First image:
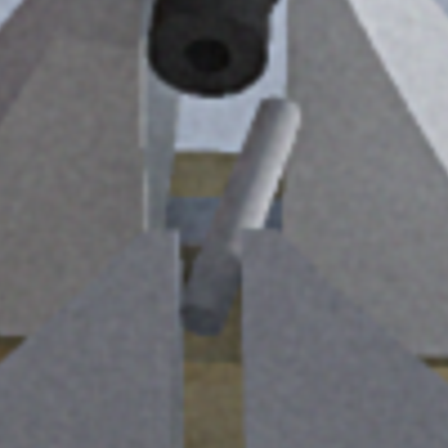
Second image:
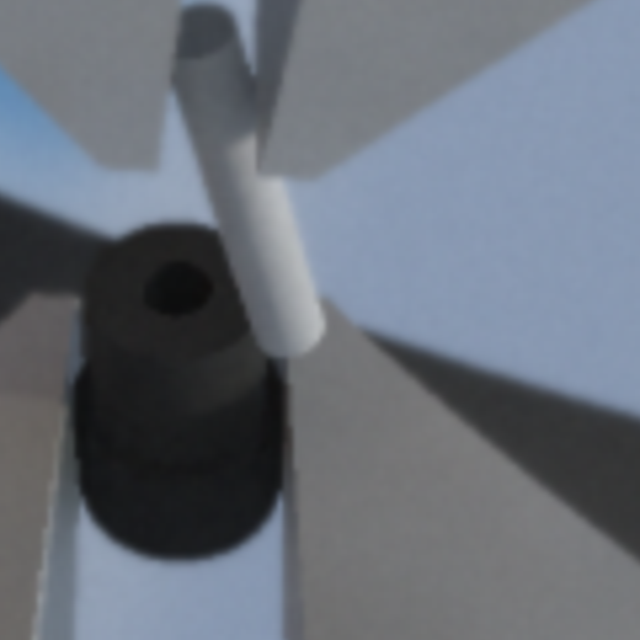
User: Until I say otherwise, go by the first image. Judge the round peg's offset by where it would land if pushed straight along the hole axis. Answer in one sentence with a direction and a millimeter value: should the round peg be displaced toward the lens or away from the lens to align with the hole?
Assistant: It should be displaced 5 mm toward the lens.

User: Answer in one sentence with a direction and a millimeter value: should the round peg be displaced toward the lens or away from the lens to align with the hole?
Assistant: It should be displaced 5 mm toward the lens.

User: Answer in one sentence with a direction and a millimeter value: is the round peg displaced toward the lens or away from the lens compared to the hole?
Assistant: It is displaced 5 mm away from the lens.

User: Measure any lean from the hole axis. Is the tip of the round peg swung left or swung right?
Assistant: It's swung right.

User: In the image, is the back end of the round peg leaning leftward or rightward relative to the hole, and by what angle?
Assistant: Leftward, 11.9°

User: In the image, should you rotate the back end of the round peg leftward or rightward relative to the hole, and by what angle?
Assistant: Rightward, 11.9°

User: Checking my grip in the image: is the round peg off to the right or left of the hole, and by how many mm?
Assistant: Right, 7 mm
